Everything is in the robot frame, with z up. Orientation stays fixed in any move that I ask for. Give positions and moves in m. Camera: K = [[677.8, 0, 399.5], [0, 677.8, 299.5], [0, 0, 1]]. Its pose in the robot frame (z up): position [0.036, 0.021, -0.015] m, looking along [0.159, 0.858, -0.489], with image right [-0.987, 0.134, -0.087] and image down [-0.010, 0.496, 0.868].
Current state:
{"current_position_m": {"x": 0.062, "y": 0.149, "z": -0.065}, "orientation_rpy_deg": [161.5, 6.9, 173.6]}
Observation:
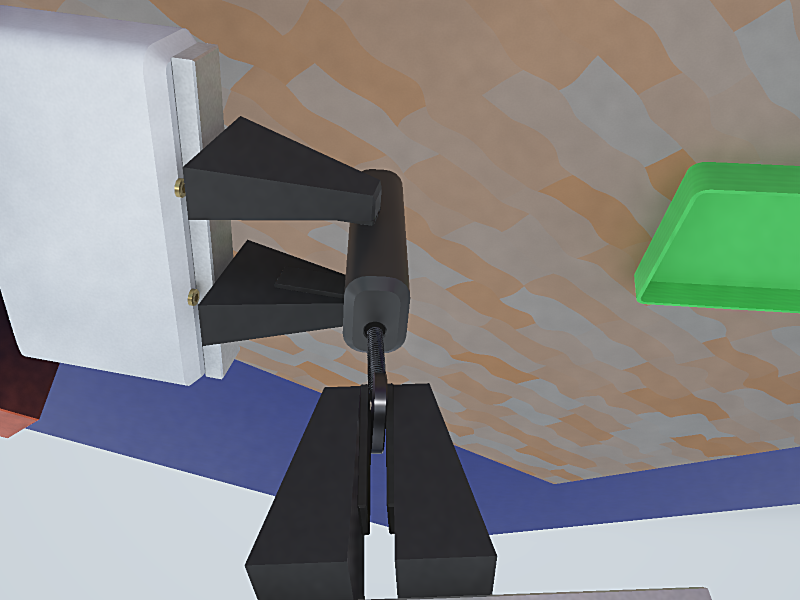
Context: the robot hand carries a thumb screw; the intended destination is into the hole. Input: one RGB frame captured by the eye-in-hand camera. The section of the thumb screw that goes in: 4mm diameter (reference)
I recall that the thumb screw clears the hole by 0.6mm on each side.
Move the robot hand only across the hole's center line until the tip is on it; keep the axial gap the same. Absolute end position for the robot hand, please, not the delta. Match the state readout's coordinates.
{"x": 0.062, "y": 0.149, "z": -0.065}
